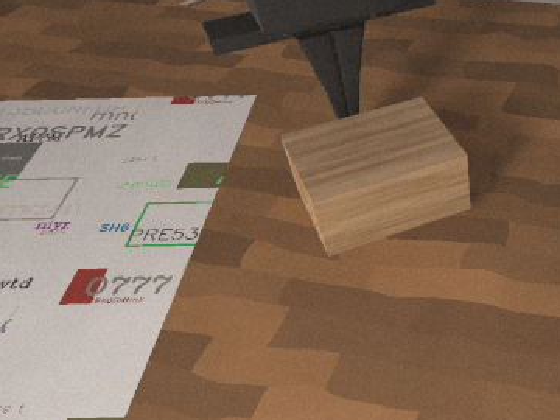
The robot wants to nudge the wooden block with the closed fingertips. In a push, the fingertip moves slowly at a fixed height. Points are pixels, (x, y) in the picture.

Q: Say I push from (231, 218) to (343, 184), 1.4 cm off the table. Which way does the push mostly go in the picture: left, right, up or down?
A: right

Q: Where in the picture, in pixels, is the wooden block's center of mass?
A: (377, 172)

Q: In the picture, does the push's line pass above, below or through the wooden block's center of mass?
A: Through it

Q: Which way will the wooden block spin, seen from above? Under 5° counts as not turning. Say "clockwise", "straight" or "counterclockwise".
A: straight
